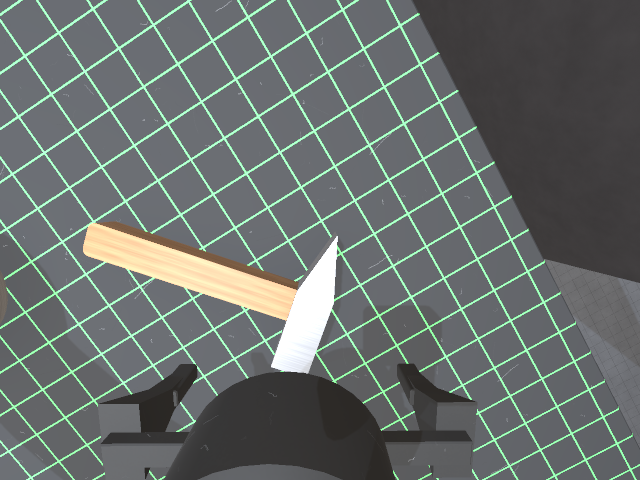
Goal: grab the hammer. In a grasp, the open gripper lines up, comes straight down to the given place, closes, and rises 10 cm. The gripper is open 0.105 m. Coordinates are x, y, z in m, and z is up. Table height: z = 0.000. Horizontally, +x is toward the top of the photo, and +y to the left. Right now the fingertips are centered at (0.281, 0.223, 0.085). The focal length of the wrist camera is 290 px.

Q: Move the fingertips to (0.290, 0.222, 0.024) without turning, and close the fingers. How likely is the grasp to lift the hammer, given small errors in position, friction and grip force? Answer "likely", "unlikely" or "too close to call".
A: too close to call
